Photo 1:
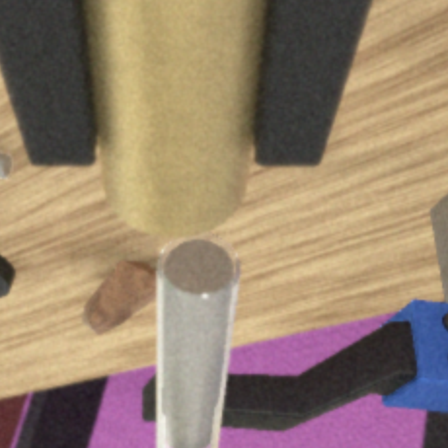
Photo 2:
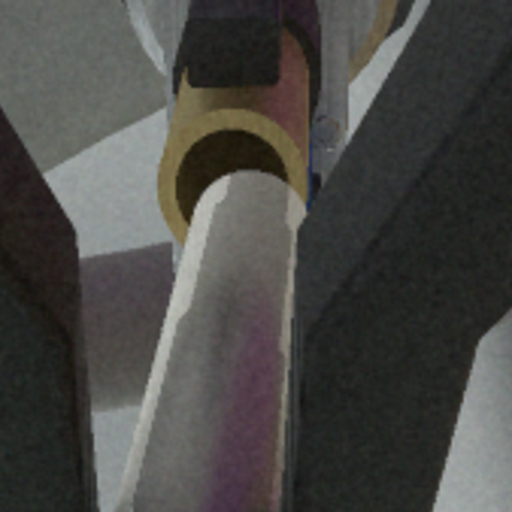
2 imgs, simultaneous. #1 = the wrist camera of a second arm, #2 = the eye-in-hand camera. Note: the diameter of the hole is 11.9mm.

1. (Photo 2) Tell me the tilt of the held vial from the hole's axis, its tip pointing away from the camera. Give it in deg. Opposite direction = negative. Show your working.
If it were straight, the held vial would be seen about 18° from end-on
It's seen about 19° from end-on
Its tail end leans 19 - 18 = 1° further from the camera, so its tip points nearer to the camera
=> -1

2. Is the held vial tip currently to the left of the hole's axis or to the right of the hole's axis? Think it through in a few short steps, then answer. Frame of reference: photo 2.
Tip at (251, 228), hole at (232, 189)
Gap along the axis ≈ 22.1 mm
Pushed straight in, it lands at (258, 157)
Its miss has a component of 22.1 px to the right
Scale that way ≈ 9.68 px/mm
Offset = 22.1 / 9.68 = 2.3 mm
=> Right

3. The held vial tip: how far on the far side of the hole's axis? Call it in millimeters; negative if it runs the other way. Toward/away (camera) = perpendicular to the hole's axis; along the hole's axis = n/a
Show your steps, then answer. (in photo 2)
Photo 2: tip at (251, 228), hole at (232, 189)
Photo 1: tip at (199, 262), hole at (175, 177)
Let g be the gap along the axis, d the offset away from photo 2's camera, and s the offset to the right in photo 2
s ≈ 2.3 mm
In photo 2 it looks 3.1 mm out along the axis: 0.29 g + 0.96 d - 0.02 s = 3.1
In photo 1 it looks 10.9 mm out along the axis: 0.59 g + 0.11 d - 0.8 s = 10.9
Solving: g = 22.2 mm, d = -3.4 mm
=> -3.4
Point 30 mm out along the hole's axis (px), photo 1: (175, 310)
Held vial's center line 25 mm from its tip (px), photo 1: (193, 353)
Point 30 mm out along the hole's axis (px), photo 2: (218, 293)
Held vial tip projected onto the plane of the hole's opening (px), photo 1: (203, 157)
